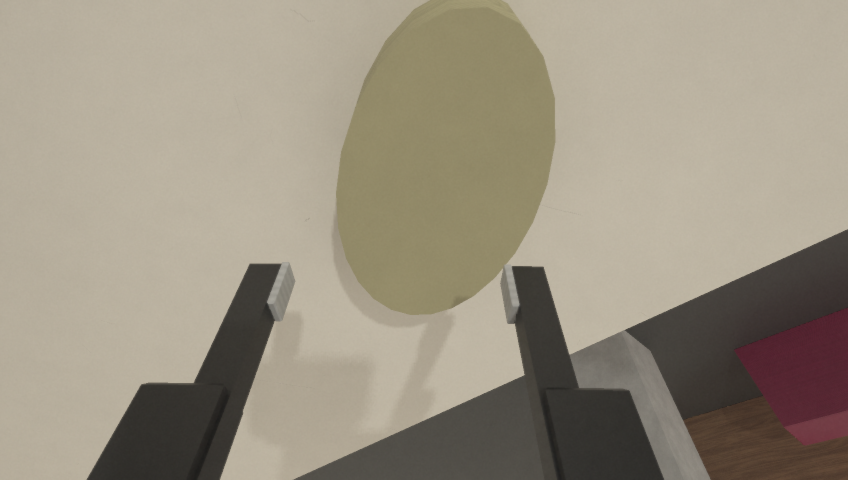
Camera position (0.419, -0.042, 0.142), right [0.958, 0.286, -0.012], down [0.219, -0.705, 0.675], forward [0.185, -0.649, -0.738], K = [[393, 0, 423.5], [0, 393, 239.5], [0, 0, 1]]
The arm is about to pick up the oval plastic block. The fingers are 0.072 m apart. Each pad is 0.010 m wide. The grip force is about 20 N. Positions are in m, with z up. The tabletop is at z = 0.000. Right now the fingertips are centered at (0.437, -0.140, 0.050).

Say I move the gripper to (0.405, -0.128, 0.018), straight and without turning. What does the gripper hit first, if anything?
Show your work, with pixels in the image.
Path of the gripper's tip: (397, 272) to (325, 168)
Height above the table: 0.050 m to 0.018 m
After 0.039 m, a finger hits the oval plastic block at (437, 197).
Answer: The oval plastic block

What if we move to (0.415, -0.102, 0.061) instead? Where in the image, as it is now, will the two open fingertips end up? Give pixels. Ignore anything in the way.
(203, 187) and (490, 190)

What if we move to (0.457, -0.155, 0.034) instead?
(349, 274) and (525, 276)

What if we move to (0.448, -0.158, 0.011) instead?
(336, 237) and (495, 239)

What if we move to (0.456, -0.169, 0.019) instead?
(348, 270) and (505, 272)
